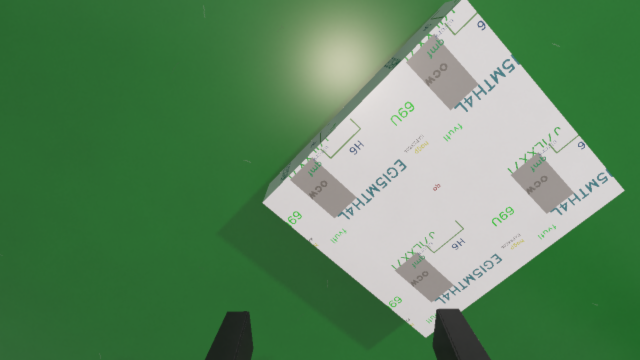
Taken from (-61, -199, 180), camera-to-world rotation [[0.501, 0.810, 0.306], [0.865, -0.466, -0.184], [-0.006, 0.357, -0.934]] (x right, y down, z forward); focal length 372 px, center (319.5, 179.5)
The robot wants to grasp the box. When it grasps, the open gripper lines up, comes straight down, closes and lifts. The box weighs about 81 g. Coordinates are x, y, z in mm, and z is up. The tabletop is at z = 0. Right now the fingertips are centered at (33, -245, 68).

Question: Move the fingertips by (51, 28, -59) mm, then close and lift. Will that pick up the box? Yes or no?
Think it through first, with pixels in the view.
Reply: Open fingertips: (362, 296) and (487, 294)
Their height above the table: 9 mm
Way in: clear.
The fingers overlap it by 15 mm from their tips.
They meet a corner or a slope.
That's too steep for friction to hold.
Answer: No

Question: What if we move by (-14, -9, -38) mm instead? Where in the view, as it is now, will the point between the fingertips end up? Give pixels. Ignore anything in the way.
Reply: (306, 256)

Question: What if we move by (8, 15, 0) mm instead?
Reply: (386, 328)
